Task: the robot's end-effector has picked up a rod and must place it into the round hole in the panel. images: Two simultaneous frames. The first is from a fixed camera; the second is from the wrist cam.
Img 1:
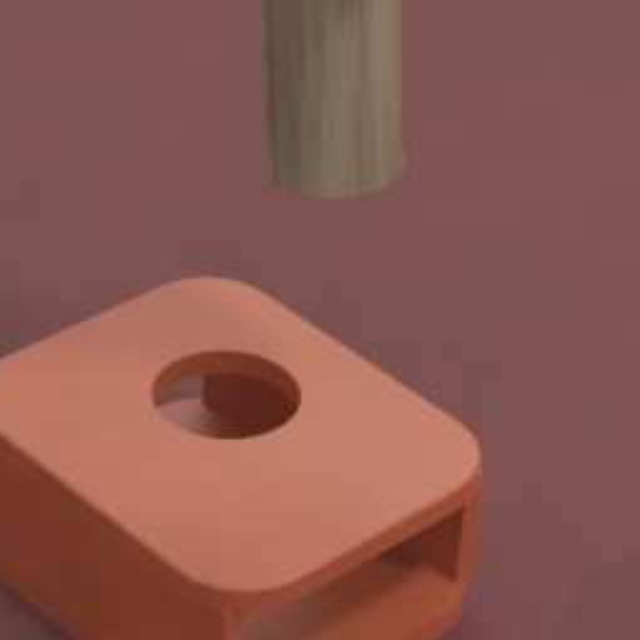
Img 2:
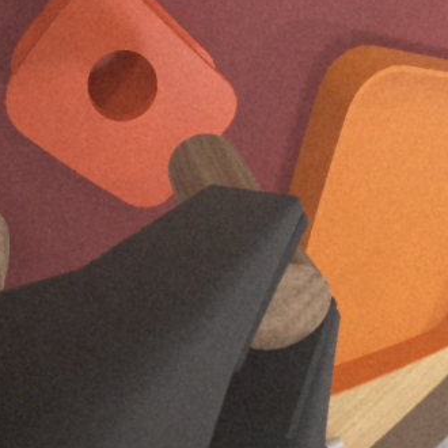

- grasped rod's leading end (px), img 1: [334, 168]
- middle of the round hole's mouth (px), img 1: [226, 393]
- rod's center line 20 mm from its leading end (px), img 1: [331, 17]
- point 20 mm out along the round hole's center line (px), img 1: [231, 271]
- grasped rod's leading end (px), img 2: [205, 169]
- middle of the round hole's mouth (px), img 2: [122, 86]
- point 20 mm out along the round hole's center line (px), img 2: [133, 124]
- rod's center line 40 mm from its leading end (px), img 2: [269, 291]
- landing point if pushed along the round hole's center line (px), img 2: [166, 91]
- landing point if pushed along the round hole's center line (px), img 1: [317, 412]

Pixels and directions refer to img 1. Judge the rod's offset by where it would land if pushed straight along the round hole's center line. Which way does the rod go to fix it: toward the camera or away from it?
Away from the camera, 3.1 mm.

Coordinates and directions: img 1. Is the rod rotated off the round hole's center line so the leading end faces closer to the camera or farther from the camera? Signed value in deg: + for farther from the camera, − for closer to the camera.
-6.2

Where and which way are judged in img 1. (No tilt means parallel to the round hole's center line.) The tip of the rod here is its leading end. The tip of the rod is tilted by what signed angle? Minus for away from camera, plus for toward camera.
+6.2°

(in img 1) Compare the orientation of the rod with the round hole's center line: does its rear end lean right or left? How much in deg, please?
left, 4.8 deg

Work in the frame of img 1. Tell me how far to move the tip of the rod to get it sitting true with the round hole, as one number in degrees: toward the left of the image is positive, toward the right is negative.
4.8°

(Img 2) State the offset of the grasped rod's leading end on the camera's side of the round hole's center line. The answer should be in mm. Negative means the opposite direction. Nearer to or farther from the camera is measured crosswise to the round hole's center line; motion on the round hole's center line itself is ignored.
-6.2

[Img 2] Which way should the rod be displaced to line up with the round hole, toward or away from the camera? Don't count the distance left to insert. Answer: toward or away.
toward
